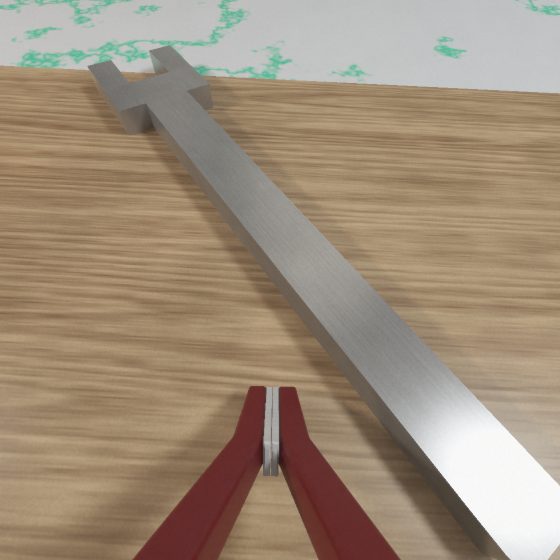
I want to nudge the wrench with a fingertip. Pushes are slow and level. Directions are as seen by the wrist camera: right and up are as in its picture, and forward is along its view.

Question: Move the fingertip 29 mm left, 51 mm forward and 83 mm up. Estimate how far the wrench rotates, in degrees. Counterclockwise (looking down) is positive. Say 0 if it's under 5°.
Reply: 0
